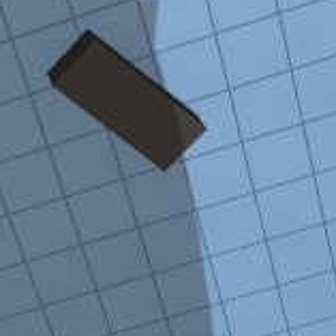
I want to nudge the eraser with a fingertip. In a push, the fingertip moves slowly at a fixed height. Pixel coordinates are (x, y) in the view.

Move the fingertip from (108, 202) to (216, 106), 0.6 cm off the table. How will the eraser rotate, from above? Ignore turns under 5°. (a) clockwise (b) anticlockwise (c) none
b
